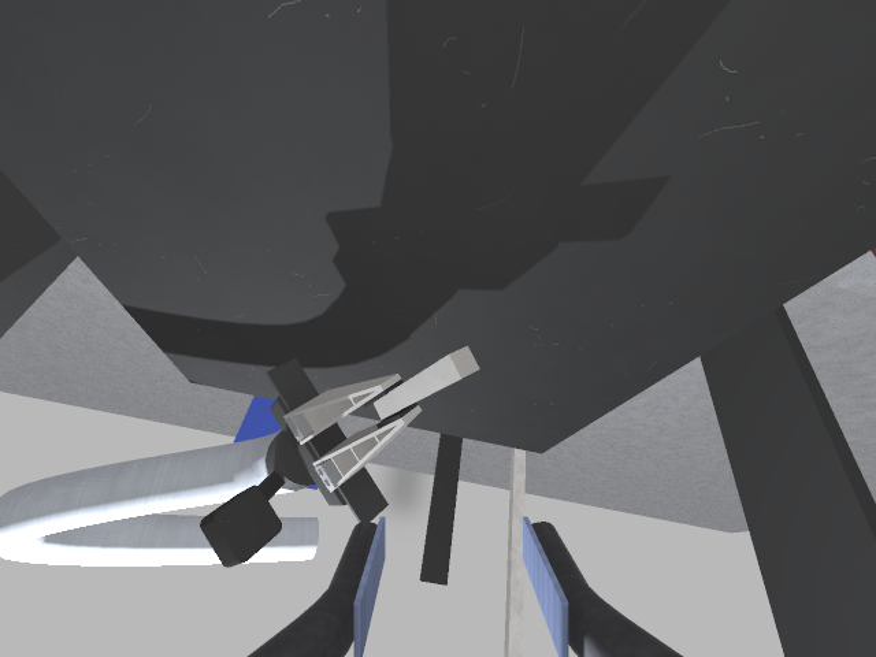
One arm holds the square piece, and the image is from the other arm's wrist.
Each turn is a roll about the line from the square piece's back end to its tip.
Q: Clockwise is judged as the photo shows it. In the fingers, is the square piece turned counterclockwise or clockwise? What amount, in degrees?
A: Clockwise, 8°
